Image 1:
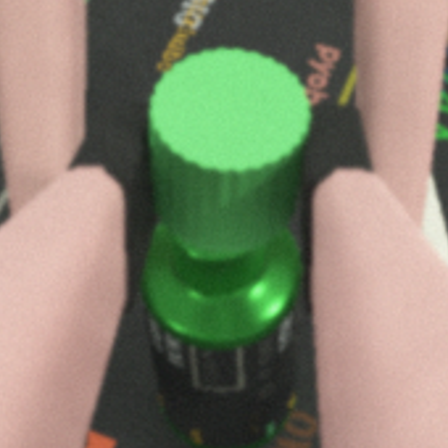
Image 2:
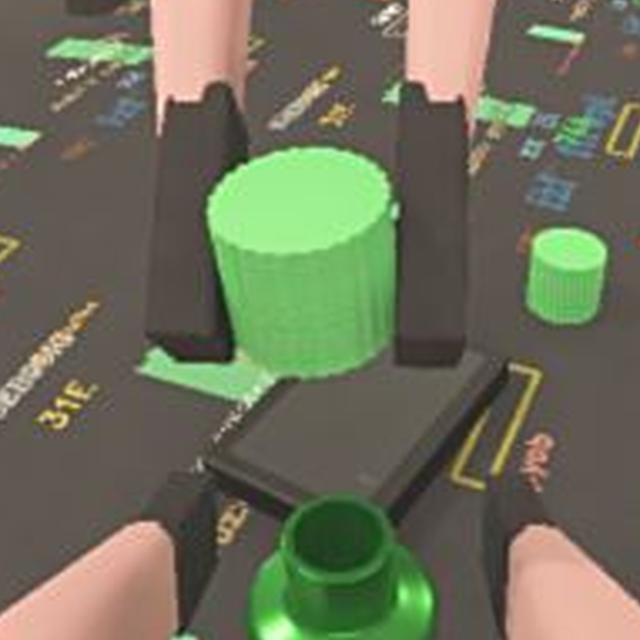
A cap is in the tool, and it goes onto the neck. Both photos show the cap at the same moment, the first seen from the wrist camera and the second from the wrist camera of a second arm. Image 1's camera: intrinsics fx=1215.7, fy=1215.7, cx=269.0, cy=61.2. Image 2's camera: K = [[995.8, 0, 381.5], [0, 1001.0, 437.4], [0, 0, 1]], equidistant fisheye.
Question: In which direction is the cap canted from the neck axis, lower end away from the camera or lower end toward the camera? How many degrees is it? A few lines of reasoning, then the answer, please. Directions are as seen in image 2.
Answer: If it were straight, the cap would be seen about 52° from end-on
It's seen about 48° from end-on
Its upper end leans 52 - 48 = 4° toward the camera, so its lower end points away from the camera
Answer: Away, 4°

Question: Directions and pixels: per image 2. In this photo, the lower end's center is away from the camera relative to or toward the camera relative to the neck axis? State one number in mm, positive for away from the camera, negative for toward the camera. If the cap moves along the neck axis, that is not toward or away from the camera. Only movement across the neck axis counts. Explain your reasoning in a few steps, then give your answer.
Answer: Image 2: lower end at (316, 318), neck at (337, 535)
Image 1: lower end at (224, 191), neck at (216, 219)
Let g be the gap along the axis, d the offset away from image 2's camera, and s the offset to the right in image 2
s ≈ -1.3 mm
In image 2 it looks 28.7 mm out along the axis: 0.64 g + 0.77 d + 0.01 s = 28.7
In image 1 it looks 4.0 mm out along the axis: 0.51 g - 0.86 d - 0.01 s = 4.0
Solving: g = 29.4 mm, d = 12.8 mm
Answer: 12.8
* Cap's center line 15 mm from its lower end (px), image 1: (229, 128)
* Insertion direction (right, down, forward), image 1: [0.00, 0.62, 0.79]
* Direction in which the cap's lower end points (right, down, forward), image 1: [-0.07, 0.67, 0.74]
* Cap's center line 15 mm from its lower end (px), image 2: (302, 228)
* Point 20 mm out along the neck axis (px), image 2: (332, 437)
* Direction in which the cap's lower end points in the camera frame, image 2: [0.07, 0.65, 0.75]
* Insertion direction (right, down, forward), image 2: [0.00, 0.71, 0.71]
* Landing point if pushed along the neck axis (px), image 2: (325, 470)
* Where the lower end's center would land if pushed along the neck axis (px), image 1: (229, 284)

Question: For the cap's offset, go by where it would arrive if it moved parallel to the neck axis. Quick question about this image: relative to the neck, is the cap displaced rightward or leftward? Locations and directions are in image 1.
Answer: It's displaced rightward.

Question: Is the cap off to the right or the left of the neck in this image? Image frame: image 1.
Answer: The right
